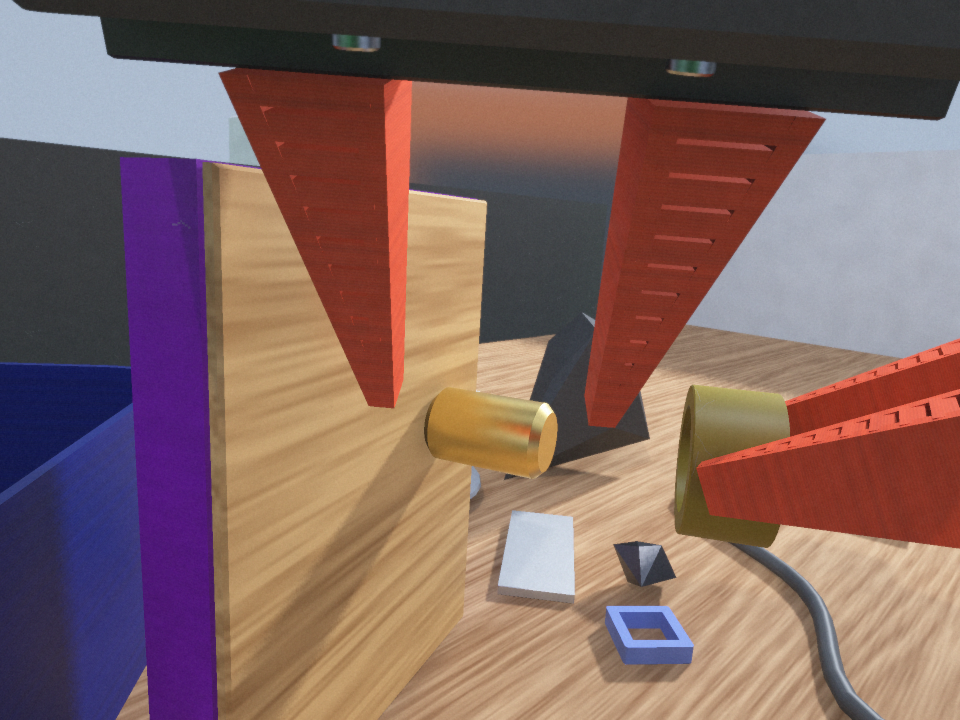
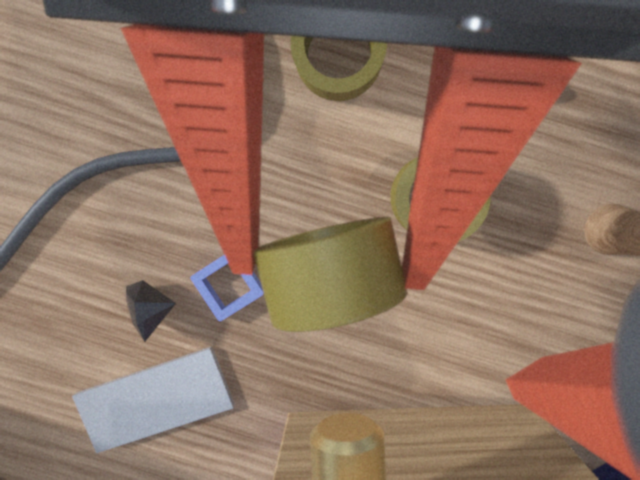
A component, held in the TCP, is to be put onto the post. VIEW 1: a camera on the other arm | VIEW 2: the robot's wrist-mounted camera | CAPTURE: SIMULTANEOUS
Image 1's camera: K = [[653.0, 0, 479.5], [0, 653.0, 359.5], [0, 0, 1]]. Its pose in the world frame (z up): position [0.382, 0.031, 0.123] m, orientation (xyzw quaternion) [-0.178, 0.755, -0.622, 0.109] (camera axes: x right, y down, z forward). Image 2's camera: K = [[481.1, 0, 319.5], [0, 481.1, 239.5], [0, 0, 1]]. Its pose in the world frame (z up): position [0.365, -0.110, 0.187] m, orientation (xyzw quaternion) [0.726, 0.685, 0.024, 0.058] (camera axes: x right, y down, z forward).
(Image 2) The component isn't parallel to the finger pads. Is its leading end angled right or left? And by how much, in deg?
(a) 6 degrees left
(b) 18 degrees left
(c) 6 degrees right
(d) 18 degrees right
d
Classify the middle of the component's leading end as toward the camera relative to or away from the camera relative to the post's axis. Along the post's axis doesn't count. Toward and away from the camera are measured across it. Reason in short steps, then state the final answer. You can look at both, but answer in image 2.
Image 2: leading end at [339, 306], post at [346, 426]
Image 1: leading end at [683, 458], post at [548, 442]
Let g be the gap along the axis, d the offset away from image 2's camera, and s the offset to the right in image 2
s ≈ -0.1 mm
In image 2 it looks 26.4 mm out along the axis: 0.88 g + 0.47 d = 26.4
In image 1 it looks -2.1 mm across the axis (down is positive): 0.94 d + 0.35 s = -2.1
Solving: g = 31.2 mm, d = -2.2 mm
Answer: toward
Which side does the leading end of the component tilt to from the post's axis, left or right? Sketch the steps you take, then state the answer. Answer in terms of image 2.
Leading end at [339, 306]
10 mm back along its center line: [329, 266]
If it were straight, that would be at [337, 265]
The difference has a component of 7.5 px left
At about 4.28 px/mm, that's 7.5 / 4.28 = 1.8 mm
Its rear end leans asin(1.8 / 10) = 10° that way, so its leading end points right
Answer: right
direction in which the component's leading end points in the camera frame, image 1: [-0.97, -0.10, 0.22]
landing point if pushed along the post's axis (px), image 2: [346, 431]
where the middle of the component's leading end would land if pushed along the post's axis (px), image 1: [548, 433]
